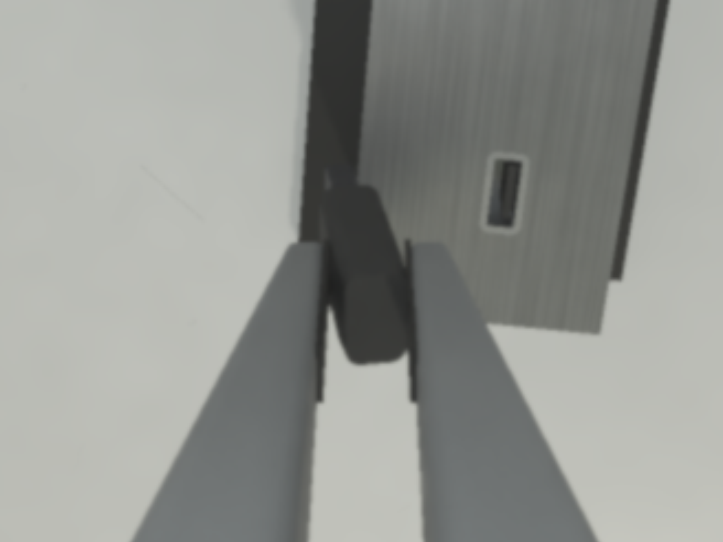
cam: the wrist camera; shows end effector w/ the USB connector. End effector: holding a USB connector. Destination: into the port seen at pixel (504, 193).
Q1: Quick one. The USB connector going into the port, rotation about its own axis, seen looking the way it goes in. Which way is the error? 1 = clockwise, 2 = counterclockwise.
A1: 2

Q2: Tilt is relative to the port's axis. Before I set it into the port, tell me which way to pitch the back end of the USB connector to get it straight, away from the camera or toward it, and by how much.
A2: Toward the camera by 6.0°

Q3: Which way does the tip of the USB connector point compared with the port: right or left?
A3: Left

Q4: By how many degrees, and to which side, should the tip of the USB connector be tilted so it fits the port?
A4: 12.3° to the right

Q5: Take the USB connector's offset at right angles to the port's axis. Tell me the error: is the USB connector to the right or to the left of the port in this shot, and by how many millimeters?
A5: To the left, 27.8 millimeters

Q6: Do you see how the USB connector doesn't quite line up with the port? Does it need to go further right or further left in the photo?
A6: It needs to go further right.
